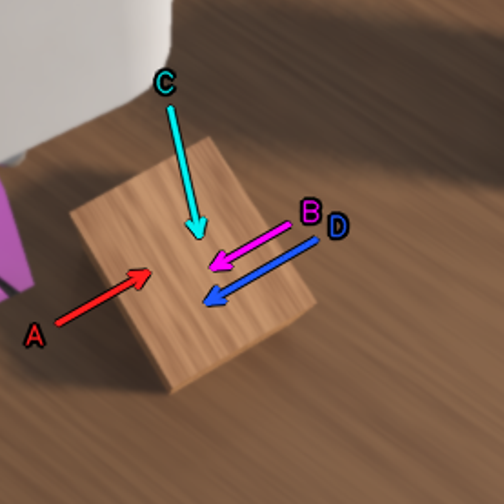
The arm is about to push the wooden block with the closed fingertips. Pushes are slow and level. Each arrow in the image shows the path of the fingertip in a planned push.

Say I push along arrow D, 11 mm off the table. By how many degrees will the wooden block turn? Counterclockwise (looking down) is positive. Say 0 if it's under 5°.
-19
